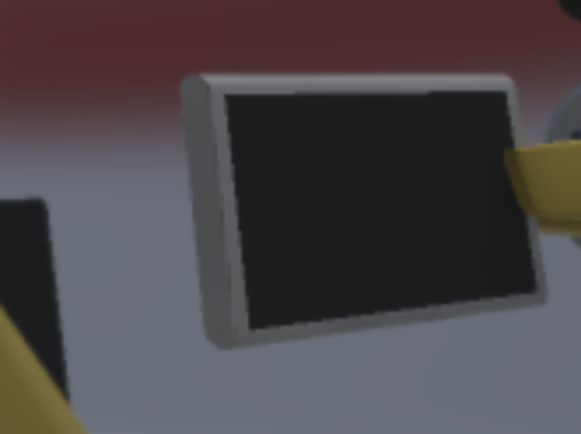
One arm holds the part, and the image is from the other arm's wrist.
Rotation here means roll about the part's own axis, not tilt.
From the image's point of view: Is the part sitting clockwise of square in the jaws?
yes

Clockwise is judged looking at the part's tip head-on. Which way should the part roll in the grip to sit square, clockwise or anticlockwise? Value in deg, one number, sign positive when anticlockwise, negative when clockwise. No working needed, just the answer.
13

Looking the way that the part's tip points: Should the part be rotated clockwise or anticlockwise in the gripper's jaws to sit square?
clockwise

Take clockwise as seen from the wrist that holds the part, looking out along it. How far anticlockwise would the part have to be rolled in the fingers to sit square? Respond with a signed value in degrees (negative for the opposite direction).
-13
